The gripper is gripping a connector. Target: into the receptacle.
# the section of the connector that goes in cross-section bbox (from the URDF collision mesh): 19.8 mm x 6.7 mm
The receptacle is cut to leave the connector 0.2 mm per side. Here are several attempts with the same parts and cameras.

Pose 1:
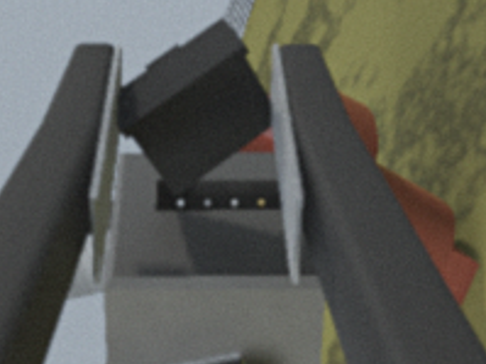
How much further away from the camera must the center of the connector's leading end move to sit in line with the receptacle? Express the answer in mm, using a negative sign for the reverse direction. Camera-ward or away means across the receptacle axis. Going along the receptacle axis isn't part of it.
-2.5
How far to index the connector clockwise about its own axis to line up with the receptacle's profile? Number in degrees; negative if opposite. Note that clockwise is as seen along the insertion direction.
23
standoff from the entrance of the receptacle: 7.5 mm

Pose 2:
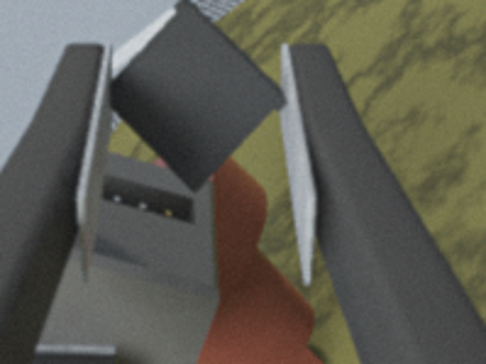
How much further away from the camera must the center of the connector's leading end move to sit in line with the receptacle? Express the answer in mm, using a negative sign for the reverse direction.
5.3
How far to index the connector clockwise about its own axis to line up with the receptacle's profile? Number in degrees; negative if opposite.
-19
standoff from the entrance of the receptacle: 12.4 mm

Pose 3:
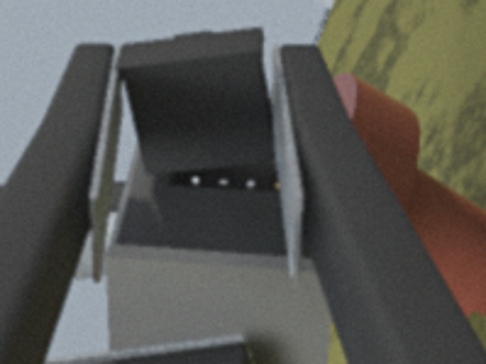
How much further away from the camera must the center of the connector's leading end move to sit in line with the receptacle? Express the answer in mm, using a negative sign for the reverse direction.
-0.4
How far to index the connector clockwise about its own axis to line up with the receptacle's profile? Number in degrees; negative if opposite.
0
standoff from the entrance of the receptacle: 3.0 mm
